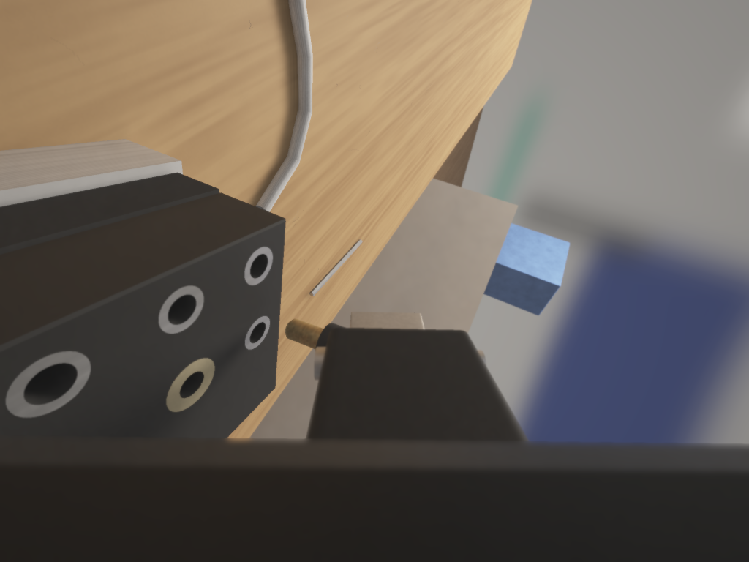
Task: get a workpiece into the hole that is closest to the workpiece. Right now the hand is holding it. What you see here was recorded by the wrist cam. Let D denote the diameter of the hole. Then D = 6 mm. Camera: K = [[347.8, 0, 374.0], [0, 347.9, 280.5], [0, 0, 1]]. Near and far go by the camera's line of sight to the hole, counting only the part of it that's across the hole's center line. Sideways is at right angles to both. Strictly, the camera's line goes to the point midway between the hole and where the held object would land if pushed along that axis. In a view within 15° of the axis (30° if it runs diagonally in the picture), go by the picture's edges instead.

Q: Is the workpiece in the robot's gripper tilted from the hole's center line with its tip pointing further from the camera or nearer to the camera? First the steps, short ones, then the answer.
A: Tip at [289, 327]
10 mm back along its center line: [322, 340]
If it were straight, that would be at [322, 343]
The difference has a component of 1.3 px nearer to the camera
At about 1.28 px/mm, that's 1.3 / 1.28 = 1.0 mm
Its tail end leans asin(1.0 / 10) = 6° that way, so its tip points further from the camera
So: Further
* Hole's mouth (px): [257, 332]
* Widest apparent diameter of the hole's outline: 24 px
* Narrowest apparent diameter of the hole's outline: 11 px
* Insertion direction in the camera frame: [-0.89, -0.38, 0.26]
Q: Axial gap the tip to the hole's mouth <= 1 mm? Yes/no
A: No
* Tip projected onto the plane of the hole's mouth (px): [269, 317]
